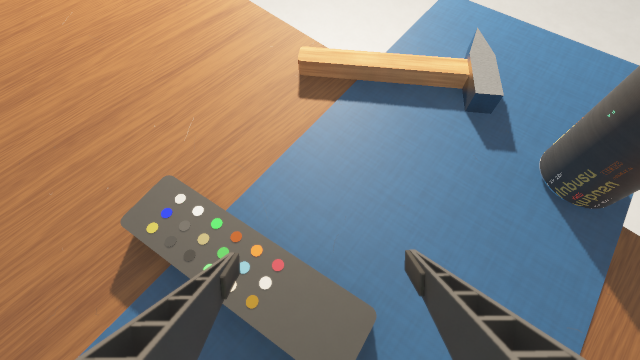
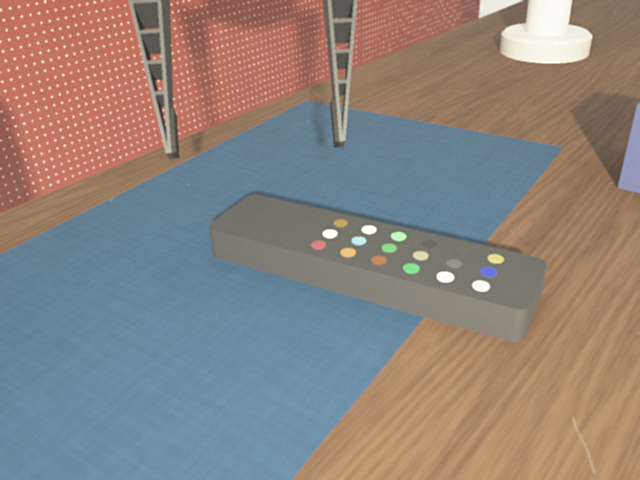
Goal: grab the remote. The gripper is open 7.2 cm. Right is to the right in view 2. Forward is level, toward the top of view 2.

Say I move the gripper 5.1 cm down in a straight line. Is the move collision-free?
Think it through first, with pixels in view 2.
Path of the gripper's tip: [256, 150] to [265, 244]
Height above the table: 6.5 cm to 1.4 cm
After 4.5 cm, a finger hits the remote at [339, 229].
Answer: No.
